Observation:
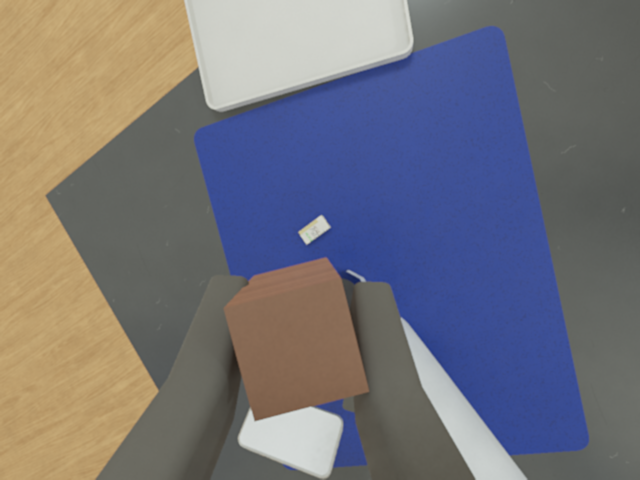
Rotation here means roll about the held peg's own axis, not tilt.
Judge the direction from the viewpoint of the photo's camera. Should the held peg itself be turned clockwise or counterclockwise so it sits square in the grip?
Clockwise
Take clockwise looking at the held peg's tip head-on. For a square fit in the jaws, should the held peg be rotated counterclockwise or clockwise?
Counterclockwise
